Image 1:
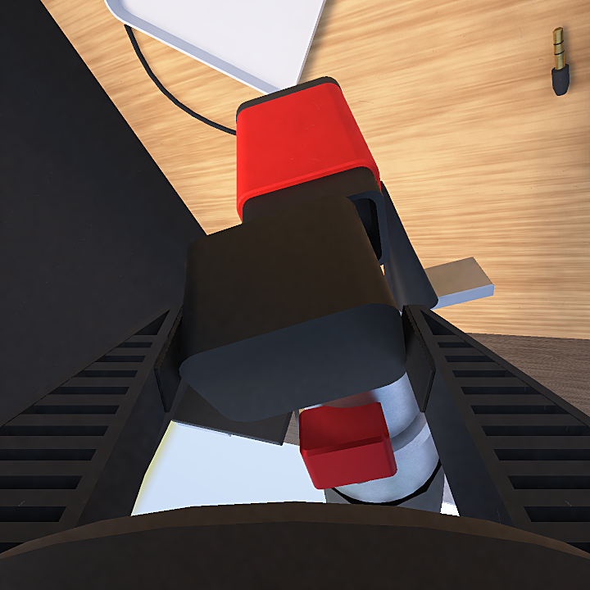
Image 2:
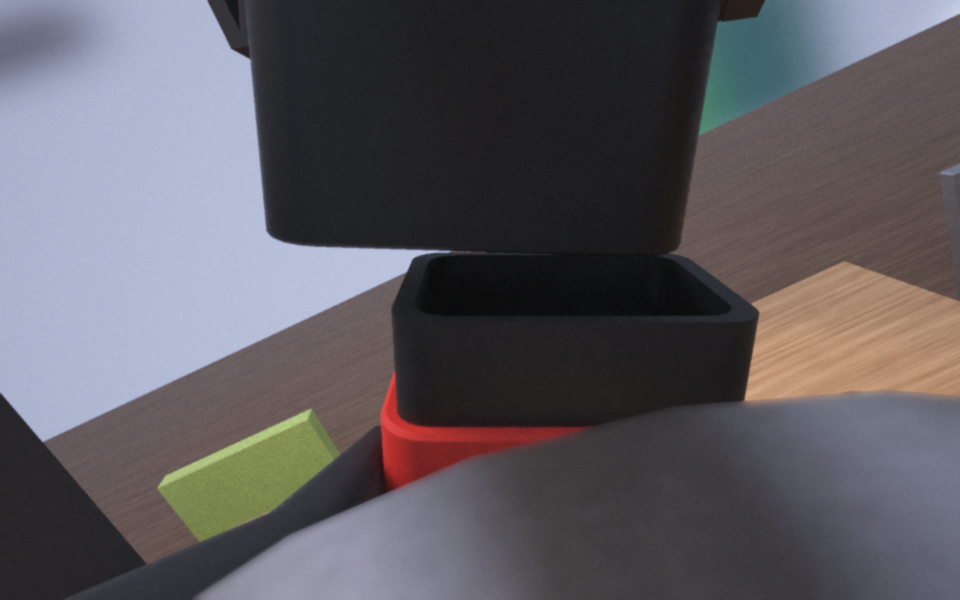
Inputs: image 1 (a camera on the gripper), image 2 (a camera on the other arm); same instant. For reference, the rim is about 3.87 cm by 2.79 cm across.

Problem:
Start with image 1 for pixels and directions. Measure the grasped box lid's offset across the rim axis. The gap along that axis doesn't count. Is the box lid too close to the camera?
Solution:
Yes.
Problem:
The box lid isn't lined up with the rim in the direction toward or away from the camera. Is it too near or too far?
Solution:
Too near
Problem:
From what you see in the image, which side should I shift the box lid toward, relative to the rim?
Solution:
The right
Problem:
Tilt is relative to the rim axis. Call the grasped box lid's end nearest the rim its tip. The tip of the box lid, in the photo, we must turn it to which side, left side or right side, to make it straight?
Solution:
right
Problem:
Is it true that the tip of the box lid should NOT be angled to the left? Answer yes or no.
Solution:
yes
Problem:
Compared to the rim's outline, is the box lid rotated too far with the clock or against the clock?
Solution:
against
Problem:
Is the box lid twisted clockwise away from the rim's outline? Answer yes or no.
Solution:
No
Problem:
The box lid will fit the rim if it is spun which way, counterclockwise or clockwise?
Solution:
clockwise
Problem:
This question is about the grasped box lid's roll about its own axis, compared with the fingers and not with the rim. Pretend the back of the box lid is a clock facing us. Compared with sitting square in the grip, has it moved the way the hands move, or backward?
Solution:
It has moved backward, 16°.
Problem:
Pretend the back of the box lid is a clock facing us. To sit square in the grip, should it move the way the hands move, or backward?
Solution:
It should move the way the hands move, 16°.
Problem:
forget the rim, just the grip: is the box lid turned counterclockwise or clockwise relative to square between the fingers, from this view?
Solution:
counterclockwise
